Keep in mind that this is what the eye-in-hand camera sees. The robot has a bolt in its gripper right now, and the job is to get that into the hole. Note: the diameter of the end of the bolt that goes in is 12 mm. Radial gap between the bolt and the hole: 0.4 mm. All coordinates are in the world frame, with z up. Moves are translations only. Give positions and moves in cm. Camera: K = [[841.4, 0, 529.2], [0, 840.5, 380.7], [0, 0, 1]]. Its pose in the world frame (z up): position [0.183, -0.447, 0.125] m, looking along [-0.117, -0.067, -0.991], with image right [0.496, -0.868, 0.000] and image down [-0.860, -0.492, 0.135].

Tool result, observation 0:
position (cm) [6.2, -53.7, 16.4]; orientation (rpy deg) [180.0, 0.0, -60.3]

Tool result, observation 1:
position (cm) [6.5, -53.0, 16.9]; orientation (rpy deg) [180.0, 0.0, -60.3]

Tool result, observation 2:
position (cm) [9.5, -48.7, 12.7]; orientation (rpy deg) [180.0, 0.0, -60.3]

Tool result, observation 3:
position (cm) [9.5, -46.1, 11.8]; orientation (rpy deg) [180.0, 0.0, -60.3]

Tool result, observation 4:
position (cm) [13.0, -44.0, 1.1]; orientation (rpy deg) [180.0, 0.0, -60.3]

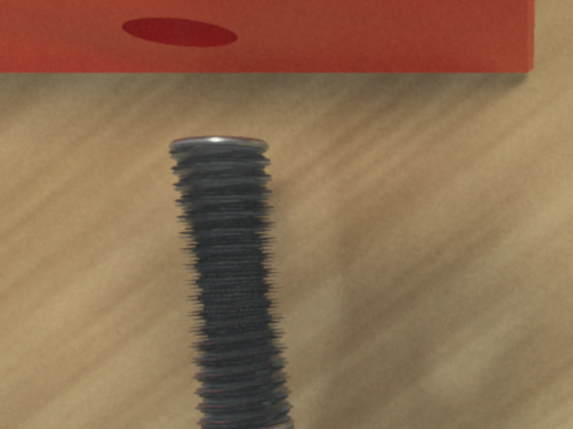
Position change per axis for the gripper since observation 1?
[6.5, 9.0, -15.8]

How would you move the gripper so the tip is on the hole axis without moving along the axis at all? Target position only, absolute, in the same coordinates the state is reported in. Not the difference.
[12.8, -43.7, 1.1]
